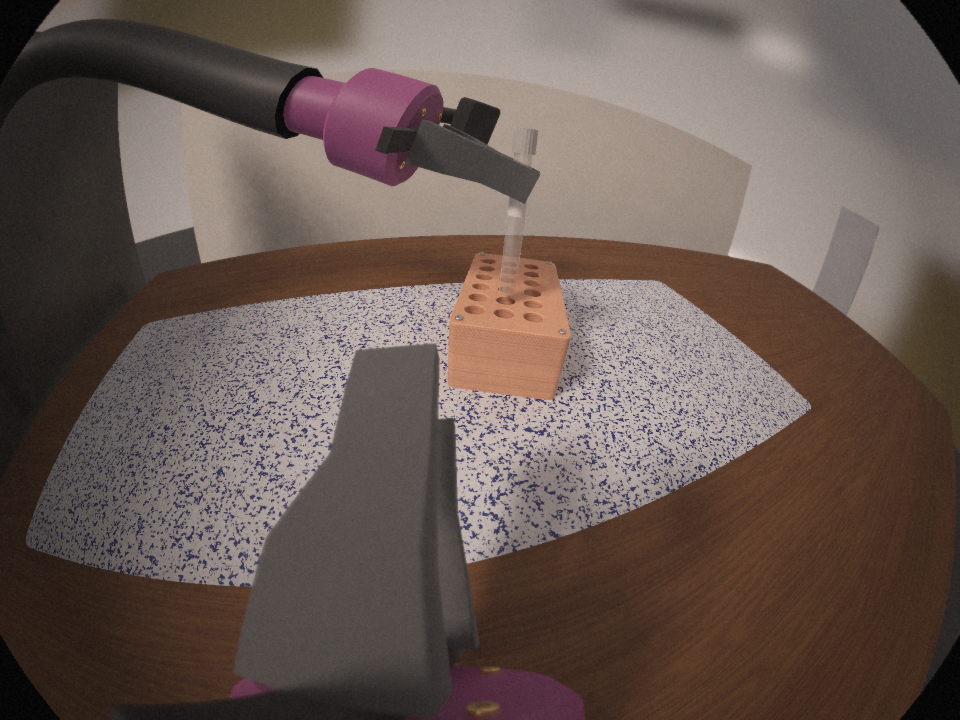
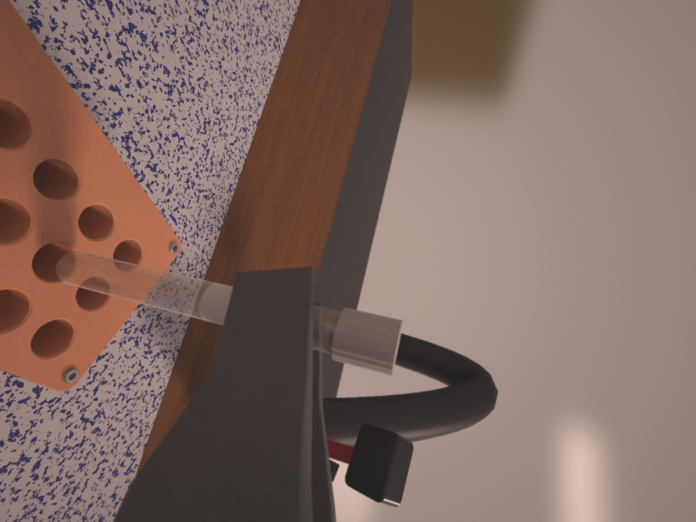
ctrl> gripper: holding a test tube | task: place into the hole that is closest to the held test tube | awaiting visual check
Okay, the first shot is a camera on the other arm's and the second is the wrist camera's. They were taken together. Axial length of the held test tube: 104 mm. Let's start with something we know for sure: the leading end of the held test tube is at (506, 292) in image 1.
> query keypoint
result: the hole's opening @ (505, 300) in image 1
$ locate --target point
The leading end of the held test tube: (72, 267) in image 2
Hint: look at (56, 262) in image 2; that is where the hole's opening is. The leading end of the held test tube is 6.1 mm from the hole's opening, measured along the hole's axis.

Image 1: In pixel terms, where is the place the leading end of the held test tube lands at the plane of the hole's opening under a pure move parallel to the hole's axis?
(505, 300)
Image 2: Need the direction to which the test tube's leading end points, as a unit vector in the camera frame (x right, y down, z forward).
[-0.96, -0.18, 0.23]
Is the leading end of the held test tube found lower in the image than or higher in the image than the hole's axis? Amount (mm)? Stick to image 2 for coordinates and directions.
0.3 mm lower
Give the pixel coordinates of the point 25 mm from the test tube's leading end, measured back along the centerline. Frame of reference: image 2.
(136, 283)
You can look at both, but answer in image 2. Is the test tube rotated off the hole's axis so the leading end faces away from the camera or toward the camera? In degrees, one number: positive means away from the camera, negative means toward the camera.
0
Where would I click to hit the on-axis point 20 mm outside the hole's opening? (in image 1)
(509, 272)
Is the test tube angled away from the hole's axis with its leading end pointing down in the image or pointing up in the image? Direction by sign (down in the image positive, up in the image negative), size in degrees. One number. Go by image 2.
0
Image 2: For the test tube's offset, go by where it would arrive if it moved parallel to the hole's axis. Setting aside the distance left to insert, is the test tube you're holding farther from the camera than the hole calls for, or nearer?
Farther
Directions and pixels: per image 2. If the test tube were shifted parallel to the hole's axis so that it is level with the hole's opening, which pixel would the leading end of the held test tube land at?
(58, 263)
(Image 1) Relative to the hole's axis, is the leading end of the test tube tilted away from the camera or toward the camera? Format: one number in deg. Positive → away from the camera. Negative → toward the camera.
0
